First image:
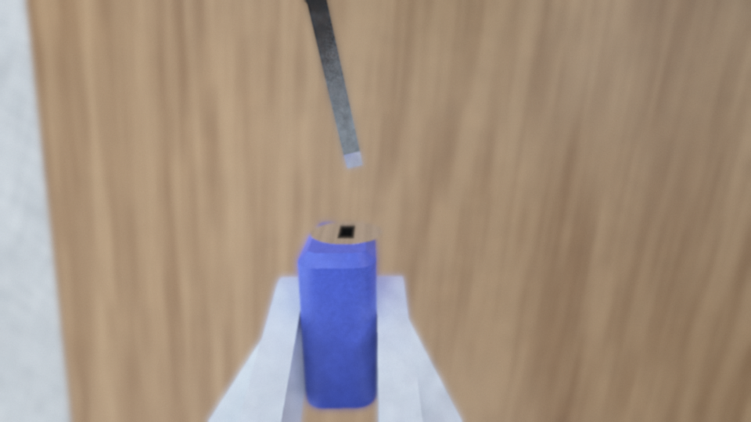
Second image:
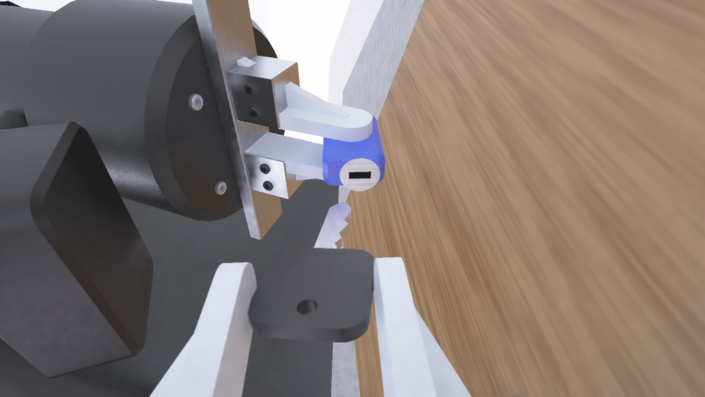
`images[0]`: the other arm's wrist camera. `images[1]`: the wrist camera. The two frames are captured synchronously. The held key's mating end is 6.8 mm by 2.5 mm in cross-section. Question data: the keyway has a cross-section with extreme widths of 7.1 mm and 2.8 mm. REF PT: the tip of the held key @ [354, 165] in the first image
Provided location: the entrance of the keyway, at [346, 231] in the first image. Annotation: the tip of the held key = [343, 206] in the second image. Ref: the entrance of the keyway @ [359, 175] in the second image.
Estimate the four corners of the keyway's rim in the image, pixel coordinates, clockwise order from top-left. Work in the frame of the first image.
[340, 225], [355, 225], [353, 238], [337, 238]
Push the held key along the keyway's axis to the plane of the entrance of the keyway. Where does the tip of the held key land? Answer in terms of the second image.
[342, 180]
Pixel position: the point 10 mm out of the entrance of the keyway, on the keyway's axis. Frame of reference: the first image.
[345, 175]
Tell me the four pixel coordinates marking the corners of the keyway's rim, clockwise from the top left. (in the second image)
[348, 171], [371, 171], [370, 178], [348, 179]
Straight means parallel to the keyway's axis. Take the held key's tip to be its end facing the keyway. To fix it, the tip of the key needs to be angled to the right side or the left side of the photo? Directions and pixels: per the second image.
It needs to be angled to the left side.
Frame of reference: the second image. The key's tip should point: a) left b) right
a
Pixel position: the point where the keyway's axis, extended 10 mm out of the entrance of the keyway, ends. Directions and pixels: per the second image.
[362, 195]
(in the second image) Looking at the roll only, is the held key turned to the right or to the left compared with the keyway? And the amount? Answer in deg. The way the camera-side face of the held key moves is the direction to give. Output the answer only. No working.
Left, 4.4°
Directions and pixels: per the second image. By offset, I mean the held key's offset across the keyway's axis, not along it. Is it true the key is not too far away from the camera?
No
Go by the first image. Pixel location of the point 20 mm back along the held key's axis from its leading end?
[322, 23]
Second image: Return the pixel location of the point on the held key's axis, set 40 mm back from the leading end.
[310, 307]
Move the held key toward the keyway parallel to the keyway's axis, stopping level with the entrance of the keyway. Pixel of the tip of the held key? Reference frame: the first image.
[356, 242]
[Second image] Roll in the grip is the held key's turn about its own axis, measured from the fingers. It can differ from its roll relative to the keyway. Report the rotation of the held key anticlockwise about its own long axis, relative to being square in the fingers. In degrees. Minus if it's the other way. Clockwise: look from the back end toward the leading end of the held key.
3.3
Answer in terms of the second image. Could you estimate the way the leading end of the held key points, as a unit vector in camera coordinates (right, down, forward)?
[0.14, -0.47, 0.87]
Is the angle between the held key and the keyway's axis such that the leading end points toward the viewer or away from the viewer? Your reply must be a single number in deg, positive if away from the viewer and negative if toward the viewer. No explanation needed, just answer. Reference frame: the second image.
11.7
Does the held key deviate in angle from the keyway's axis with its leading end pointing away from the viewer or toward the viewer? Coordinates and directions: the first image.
Away
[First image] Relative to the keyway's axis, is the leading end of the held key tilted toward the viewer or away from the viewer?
Away
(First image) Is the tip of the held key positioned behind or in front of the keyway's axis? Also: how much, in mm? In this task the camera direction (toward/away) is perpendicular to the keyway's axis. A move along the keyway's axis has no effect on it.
In front, 6 mm
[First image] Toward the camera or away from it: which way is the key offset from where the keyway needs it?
Toward
